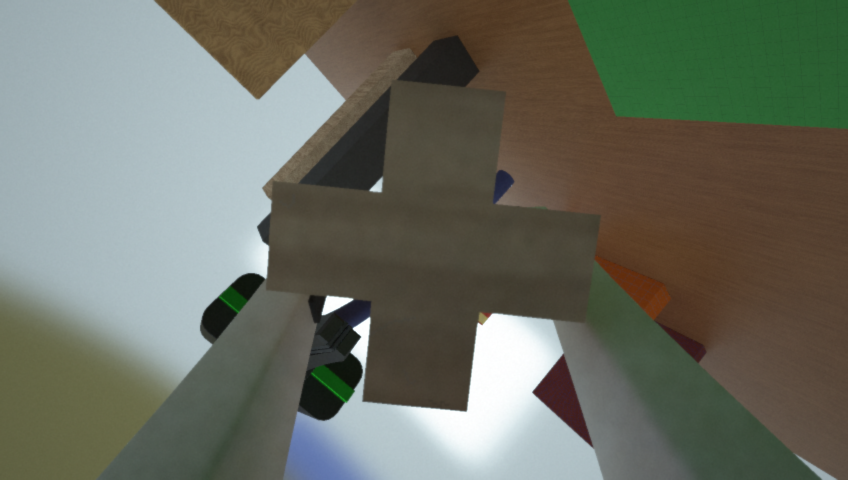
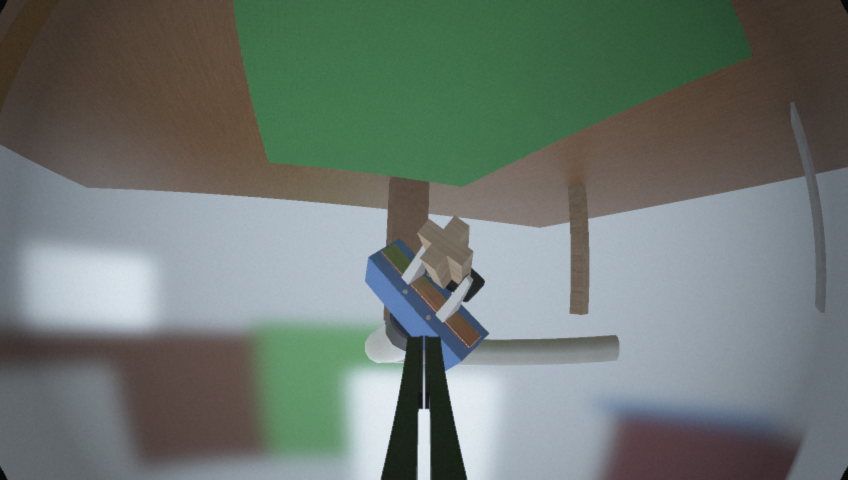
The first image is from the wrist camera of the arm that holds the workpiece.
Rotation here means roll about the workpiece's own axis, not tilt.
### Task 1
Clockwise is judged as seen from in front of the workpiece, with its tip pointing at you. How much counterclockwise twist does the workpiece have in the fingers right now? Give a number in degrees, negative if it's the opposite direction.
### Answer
+9

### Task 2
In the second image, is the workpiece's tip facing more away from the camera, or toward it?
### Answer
toward

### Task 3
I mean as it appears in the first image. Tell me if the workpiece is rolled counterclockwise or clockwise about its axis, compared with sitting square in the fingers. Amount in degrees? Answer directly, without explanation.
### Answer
clockwise, 9°
